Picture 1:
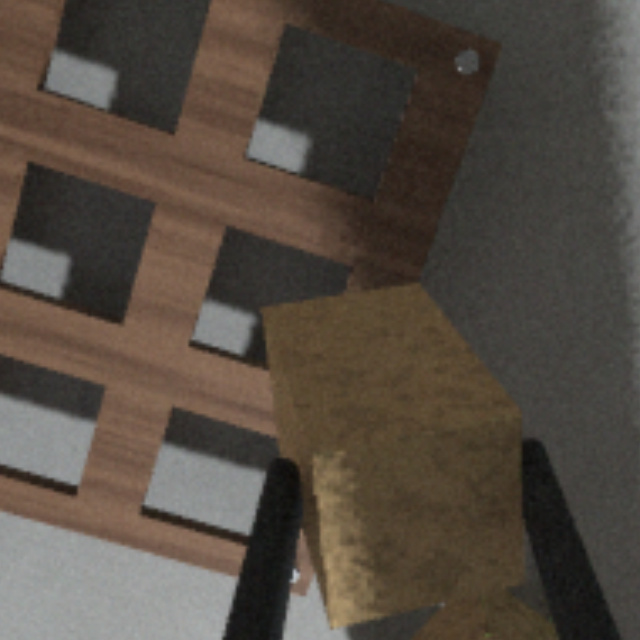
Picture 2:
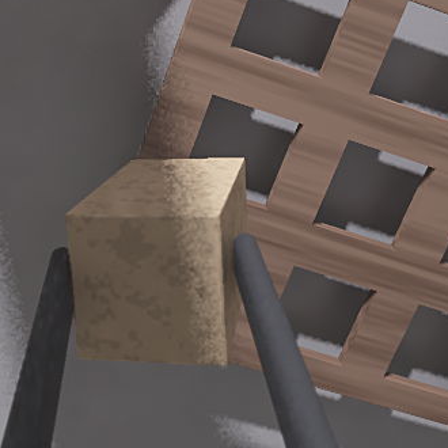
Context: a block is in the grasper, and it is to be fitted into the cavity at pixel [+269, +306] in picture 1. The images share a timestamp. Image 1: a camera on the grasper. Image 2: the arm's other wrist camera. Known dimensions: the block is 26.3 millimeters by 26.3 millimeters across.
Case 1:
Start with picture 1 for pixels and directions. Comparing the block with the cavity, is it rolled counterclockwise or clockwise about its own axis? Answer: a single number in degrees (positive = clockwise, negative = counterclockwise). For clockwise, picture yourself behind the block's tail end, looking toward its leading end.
-23
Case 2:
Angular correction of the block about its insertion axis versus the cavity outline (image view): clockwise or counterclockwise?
clockwise
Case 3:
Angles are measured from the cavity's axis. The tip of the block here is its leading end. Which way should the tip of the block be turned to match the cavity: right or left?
Right
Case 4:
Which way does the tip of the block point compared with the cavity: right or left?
Left
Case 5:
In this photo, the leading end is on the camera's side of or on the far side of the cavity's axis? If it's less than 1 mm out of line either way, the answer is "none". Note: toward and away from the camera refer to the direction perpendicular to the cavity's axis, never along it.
camera's side
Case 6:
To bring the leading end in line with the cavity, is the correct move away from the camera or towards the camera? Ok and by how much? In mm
away, 6.4 mm
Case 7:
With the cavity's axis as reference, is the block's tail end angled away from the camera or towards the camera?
away
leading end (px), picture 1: (347, 365)
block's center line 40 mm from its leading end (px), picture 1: (410, 494)
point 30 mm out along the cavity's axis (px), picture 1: (250, 353)
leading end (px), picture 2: (190, 213)
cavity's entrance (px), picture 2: (240, 153)
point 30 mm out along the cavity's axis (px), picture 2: (258, 189)
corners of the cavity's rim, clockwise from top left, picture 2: (212, 94), (303, 124), (268, 210), (179, 182)
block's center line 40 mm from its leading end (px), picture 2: (153, 275)
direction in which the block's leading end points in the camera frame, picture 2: [0.22, -0.16, 0.96]
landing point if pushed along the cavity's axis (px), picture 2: (179, 159)
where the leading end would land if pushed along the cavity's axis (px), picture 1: (354, 299)
